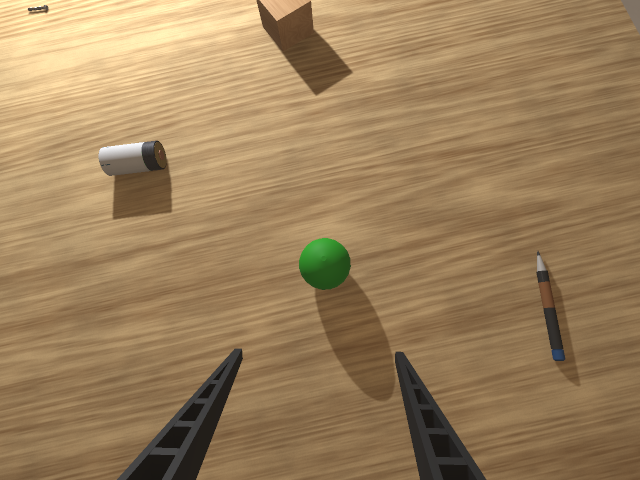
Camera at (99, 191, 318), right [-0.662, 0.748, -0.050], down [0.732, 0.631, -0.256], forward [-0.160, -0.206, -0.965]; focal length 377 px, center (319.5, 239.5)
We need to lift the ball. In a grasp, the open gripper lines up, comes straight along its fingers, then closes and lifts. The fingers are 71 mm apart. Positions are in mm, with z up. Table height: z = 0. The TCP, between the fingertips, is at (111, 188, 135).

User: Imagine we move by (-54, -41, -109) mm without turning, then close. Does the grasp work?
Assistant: Yes.
